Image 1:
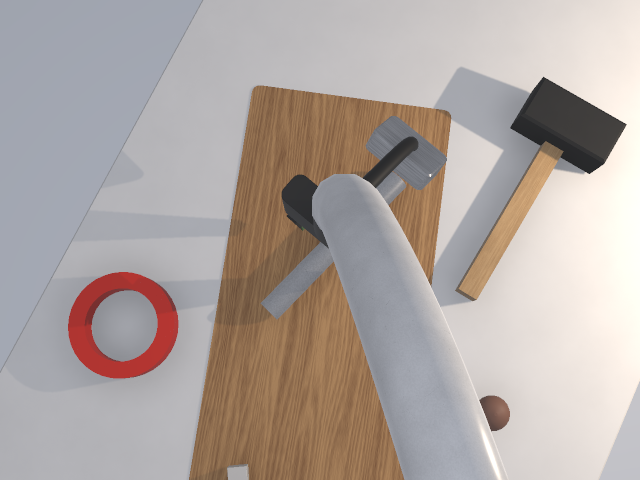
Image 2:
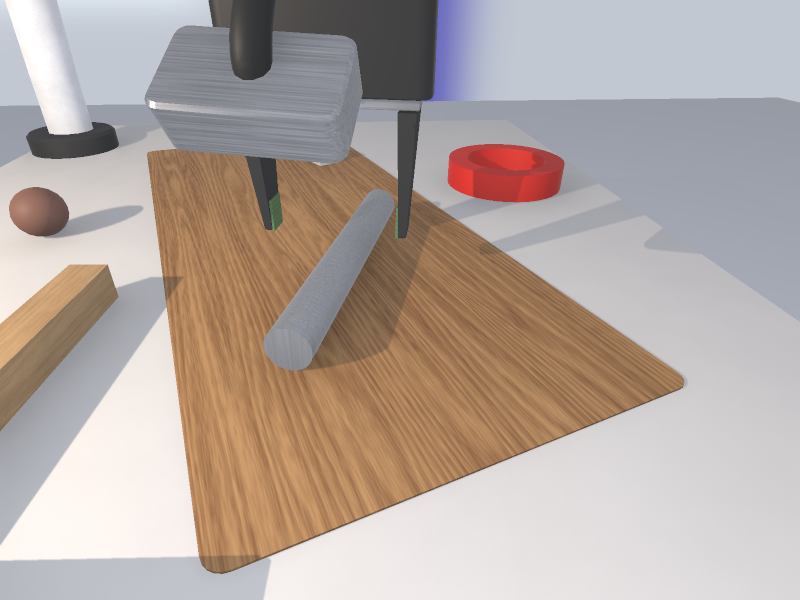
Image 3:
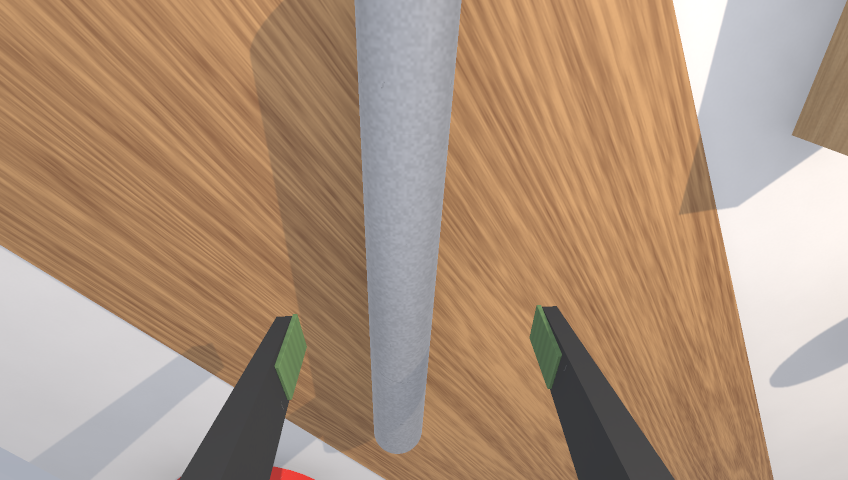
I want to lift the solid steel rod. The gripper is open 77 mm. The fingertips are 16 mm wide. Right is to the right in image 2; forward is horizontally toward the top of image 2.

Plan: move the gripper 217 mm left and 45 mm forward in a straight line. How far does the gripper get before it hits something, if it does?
About 177 mm
